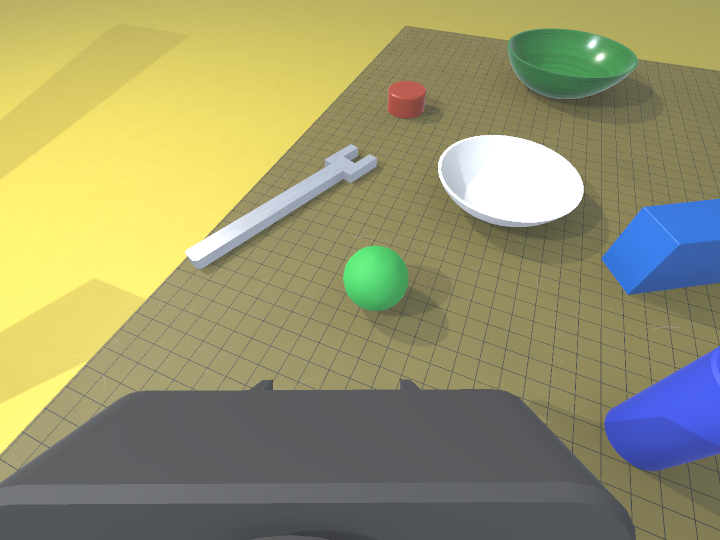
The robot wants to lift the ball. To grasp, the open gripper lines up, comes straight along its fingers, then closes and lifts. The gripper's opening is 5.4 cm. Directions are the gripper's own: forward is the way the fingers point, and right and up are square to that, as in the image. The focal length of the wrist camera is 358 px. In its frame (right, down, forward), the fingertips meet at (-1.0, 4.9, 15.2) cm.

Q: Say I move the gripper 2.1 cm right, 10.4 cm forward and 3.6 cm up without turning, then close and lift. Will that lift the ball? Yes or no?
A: Yes

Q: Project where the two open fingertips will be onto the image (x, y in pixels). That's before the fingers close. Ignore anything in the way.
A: (337, 271) and (413, 271)

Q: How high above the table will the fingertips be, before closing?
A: 3.1 cm
